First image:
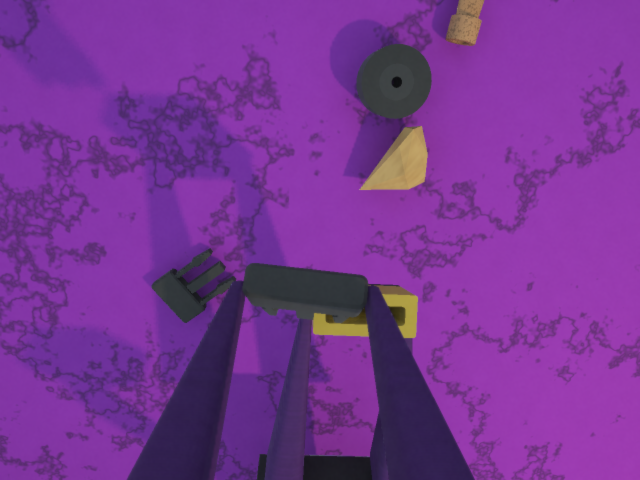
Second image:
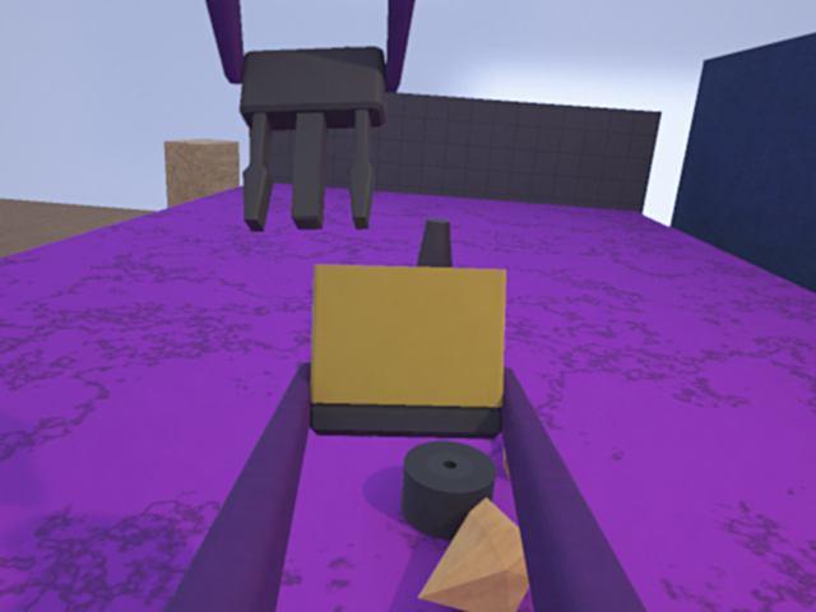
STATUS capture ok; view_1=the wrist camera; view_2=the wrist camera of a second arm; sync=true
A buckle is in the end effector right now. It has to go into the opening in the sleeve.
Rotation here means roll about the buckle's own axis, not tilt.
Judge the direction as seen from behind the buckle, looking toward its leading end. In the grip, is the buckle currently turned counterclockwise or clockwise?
clockwise
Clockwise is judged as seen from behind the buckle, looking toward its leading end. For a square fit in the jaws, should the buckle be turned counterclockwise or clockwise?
counterclockwise
